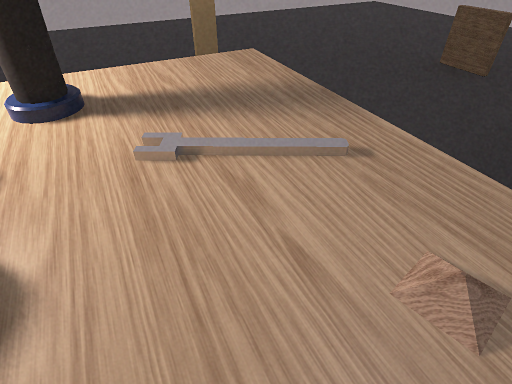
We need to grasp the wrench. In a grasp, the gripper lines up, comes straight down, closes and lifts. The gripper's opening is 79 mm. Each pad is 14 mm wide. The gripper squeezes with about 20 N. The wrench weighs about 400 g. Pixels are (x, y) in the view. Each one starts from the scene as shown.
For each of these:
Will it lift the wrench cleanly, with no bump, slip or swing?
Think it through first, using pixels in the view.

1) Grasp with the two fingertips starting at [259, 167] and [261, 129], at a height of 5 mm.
Way in: clear.
The fingers overlap it by 6 mm from their tips.
Width at the pads: 18 mm
Once gripped, the pads press on it head-on.
Weight: about 400 g
Center of mass: [233, 146], 29 mm horizontally from the middle of where it's gripped
The pads can hold that.
Answer: Yes

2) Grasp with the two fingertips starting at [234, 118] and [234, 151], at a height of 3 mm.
Way in: a finger hits the wrench at [228, 146].
Answer: No

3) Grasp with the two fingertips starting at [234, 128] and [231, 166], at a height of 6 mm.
Way in: clear.
The fingers overlap it by 5 mm from their tips.
Width at the pads: 18 mm
Once gripped, the pads press on it head-on.
Weight: about 400 g
Center of mass: [233, 146], 1 mm horizontally from the middle of where it's gripped
The pads can hold that.
Answer: Yes

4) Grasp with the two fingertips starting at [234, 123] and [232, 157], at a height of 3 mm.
Way in: clear.
The fingers overlap it by 8 mm from their tips.
Width at the pads: 18 mm
Once gripped, the pads press on it head-on.
Weight: about 400 g
Center of mass: [233, 146], 1 mm horizontally from the middle of where it's gripped
The pads can hold that.
Answer: Yes

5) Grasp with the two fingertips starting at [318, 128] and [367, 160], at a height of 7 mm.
Way in: clear.
The fingers overlap it by 4 mm from their tips.
Width at the pads: 21 mm
Once gripped, the pads press on it about 15° from head-on.
Weight: about 400 g
Center of mass: [233, 146], 118 mm horizontally from the middle of where it's gripped
That's more twist than the pads can resist.
Answer: No
